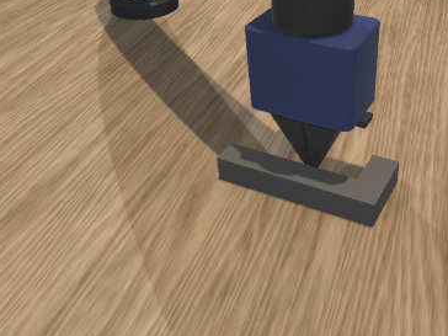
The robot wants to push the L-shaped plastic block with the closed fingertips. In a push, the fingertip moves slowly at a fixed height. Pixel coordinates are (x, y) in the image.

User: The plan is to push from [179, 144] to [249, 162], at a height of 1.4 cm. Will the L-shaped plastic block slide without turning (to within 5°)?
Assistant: Yes.

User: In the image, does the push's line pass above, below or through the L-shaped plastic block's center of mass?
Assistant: Through it

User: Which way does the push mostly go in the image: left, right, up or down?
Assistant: right
